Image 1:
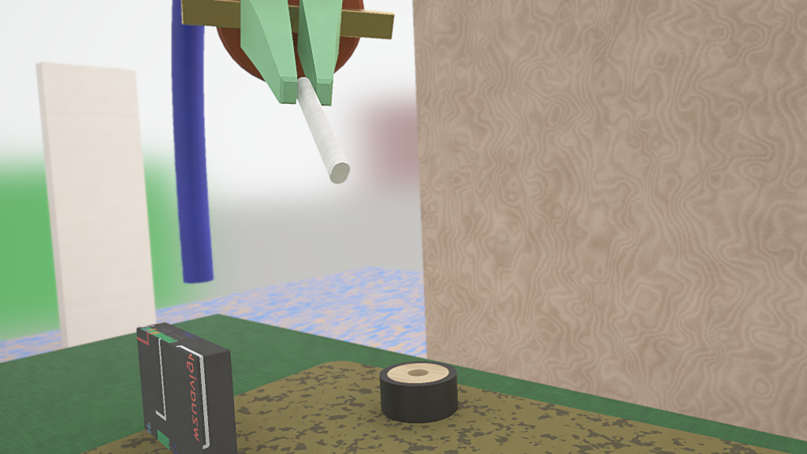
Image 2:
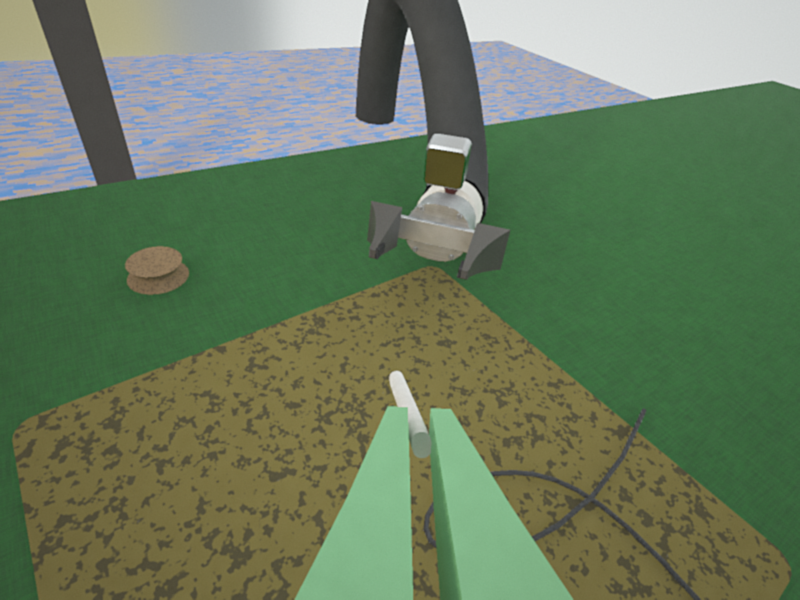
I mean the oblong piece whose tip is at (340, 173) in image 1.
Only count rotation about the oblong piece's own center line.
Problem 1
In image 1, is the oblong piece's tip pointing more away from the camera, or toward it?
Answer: toward
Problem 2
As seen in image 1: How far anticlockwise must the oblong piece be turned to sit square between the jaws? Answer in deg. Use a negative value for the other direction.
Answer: 13
